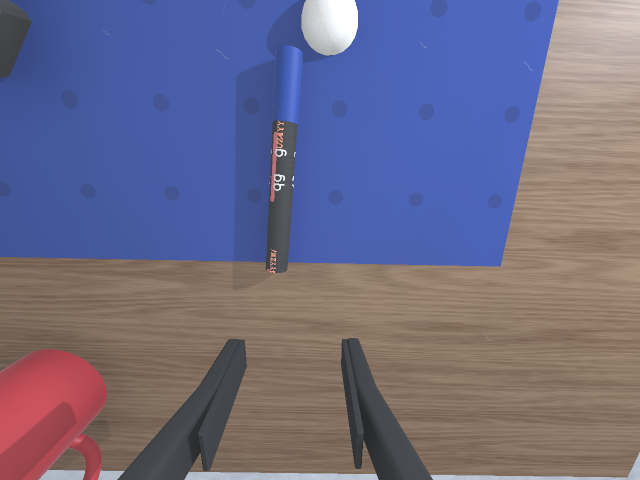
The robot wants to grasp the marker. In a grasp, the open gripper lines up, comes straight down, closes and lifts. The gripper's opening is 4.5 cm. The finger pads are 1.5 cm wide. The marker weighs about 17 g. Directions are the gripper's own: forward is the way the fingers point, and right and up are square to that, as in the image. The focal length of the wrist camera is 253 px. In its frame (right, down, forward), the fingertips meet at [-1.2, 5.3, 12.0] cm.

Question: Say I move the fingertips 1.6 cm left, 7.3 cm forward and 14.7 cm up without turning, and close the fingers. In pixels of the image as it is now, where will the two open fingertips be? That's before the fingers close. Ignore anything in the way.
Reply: [235, 61] and [310, 63]

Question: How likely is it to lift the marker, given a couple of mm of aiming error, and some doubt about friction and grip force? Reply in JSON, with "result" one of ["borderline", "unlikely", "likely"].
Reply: {"result": "borderline"}

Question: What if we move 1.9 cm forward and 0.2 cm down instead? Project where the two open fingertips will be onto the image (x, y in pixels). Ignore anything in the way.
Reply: [255, 332] and [337, 331]

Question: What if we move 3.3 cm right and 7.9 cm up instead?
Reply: [315, 181] and [428, 182]
